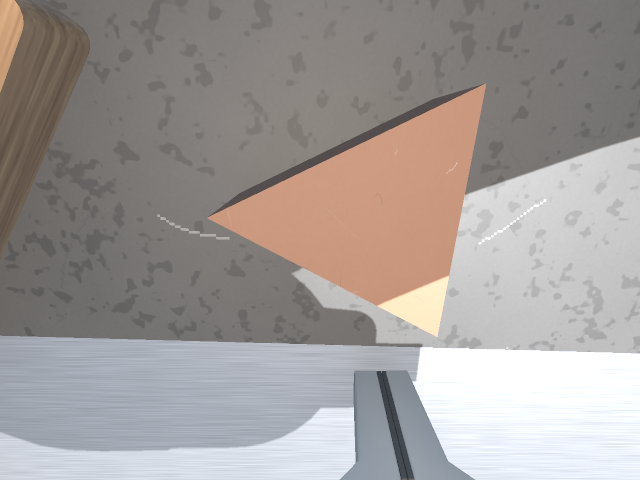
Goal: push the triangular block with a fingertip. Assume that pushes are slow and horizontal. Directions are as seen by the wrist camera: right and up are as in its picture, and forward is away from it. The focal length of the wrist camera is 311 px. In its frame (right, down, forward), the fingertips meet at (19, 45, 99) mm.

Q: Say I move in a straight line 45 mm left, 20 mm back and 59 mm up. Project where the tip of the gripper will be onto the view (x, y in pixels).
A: (218, 185)

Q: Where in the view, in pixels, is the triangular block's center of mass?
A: (365, 208)

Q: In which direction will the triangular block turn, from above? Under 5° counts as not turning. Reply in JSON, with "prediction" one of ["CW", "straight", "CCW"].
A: {"prediction": "CW"}

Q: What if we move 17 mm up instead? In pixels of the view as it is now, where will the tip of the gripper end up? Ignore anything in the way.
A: (380, 327)

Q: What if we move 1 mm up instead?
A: (380, 378)
